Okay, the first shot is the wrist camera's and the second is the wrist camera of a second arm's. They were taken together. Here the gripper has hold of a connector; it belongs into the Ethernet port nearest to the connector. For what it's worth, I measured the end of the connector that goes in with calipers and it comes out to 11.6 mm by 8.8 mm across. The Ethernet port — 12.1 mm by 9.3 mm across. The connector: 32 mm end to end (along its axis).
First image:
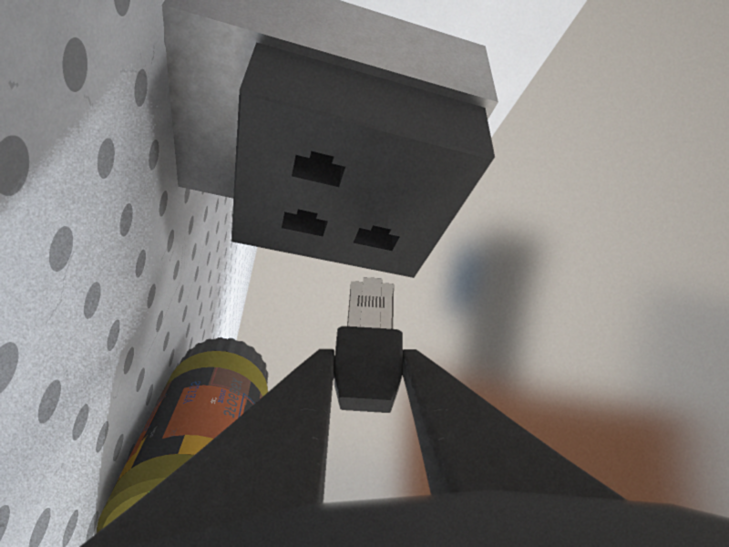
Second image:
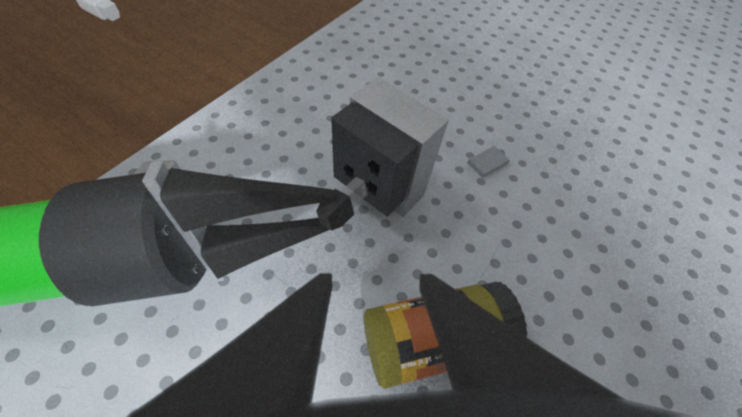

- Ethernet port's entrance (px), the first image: x=376, y=239
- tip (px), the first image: x=371, y=288
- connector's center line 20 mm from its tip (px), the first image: x=368, y=356
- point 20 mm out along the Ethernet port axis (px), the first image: x=374, y=298
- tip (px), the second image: x=362, y=185
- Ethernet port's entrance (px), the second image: x=374, y=168
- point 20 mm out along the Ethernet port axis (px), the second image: x=353, y=188
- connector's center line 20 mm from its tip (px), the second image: x=339, y=206
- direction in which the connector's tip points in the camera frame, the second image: [0.64, -0.63, 0.44]
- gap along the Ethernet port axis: 15.1 mm
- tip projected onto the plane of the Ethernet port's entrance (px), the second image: x=378, y=171
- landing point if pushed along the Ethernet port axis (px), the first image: x=373, y=245

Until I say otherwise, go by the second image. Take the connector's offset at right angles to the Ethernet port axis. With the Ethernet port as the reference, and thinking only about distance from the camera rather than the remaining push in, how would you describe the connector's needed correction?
Further from the camera

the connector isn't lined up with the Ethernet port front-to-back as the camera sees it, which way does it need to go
back, away from the camera

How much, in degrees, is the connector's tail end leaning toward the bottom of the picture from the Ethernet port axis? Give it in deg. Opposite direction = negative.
1

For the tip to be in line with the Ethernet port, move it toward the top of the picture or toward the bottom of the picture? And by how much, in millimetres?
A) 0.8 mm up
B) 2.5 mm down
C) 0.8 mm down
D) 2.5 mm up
D

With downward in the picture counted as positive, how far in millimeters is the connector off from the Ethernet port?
+2.5 mm

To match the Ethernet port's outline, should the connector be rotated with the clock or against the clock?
with
